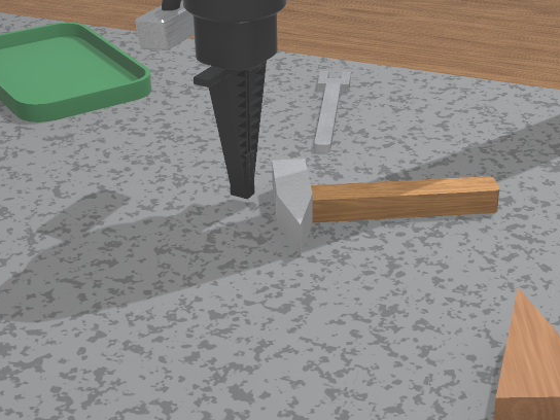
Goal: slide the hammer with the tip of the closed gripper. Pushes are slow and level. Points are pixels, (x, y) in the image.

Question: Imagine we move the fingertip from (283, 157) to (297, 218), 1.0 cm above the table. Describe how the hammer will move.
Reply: It slides, and turns counterclockwise by about 25° (seen from above).
